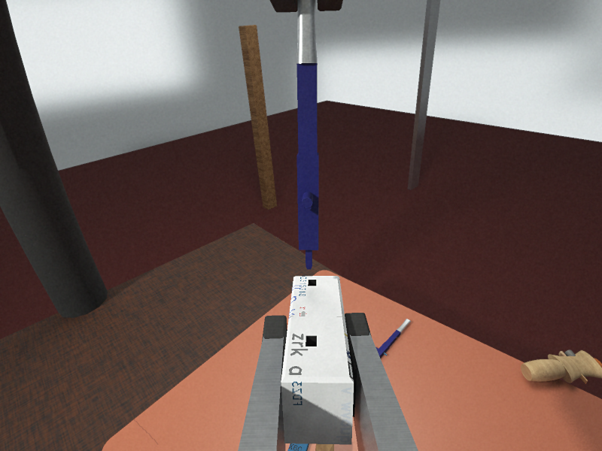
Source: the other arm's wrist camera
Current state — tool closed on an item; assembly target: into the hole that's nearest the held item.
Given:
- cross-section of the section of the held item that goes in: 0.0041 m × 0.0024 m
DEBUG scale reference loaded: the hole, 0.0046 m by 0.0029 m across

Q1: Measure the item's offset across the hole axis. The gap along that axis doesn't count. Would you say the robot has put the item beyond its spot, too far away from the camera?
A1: No

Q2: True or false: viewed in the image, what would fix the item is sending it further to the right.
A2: True

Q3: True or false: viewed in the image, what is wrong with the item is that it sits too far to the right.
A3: False

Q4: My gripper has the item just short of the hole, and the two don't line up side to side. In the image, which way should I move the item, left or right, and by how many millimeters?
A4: Right, 1.1 mm
